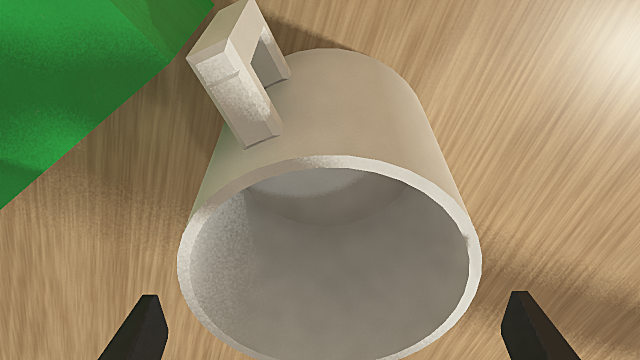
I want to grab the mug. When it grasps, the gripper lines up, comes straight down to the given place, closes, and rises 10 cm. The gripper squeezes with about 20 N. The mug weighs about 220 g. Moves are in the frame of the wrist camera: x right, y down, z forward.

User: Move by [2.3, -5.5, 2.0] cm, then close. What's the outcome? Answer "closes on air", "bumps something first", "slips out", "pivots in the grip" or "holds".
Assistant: bumps something first

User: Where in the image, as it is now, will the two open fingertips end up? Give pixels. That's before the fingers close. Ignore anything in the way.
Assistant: [260, 116] and [553, 112]

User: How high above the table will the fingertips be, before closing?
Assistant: 4.4 cm

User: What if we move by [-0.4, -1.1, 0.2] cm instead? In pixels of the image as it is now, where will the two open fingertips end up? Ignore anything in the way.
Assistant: [150, 269] and [487, 265]

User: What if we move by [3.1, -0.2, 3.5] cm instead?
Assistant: [288, 275] and [553, 272]
